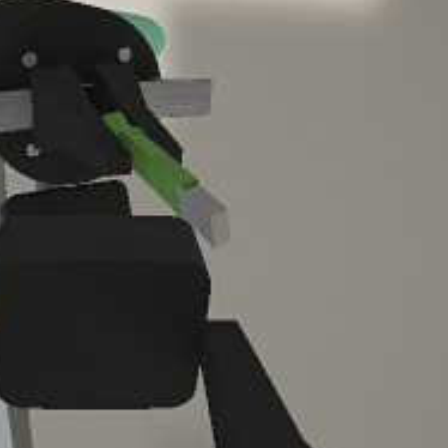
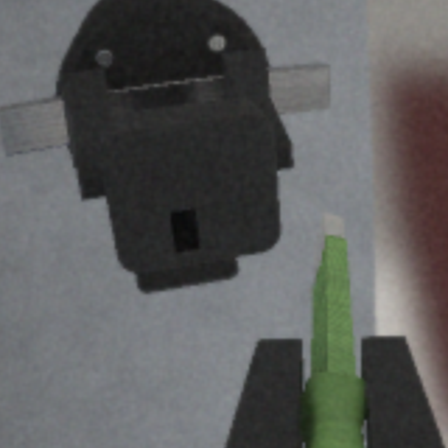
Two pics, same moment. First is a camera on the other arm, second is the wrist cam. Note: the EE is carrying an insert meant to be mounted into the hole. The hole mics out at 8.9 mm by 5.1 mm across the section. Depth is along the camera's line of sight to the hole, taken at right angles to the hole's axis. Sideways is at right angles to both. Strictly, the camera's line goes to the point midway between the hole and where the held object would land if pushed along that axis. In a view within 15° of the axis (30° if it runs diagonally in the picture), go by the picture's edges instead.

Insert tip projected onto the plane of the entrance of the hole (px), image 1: (231, 253)
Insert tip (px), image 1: (220, 229)
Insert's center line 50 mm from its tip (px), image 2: (332, 411)
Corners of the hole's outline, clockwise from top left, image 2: (169, 212), (195, 208), (200, 248), (175, 253)
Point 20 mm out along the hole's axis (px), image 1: (83, 207)
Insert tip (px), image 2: (328, 231)

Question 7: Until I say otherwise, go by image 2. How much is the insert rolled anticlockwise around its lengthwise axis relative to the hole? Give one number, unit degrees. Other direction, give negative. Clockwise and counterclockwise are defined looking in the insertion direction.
-15
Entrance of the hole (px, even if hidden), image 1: (80, 255)

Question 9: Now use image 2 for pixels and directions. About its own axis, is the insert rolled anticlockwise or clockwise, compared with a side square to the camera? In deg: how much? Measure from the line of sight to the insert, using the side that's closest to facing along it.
Clockwise, 14 degrees
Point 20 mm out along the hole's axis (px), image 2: (198, 279)
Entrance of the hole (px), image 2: (185, 231)

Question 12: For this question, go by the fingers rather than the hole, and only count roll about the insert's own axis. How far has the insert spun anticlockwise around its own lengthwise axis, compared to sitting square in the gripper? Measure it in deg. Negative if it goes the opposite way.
-15

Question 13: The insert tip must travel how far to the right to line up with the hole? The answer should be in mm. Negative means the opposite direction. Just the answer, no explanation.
-25.2

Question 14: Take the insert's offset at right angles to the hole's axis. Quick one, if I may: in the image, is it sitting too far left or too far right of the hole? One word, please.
right
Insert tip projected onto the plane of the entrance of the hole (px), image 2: (314, 212)

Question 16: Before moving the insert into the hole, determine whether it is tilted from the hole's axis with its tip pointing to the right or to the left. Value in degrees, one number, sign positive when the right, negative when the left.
17

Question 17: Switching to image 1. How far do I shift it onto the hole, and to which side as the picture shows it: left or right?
26.3 mm to the left

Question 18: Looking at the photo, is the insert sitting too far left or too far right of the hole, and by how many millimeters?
Too far right, 26.3 mm
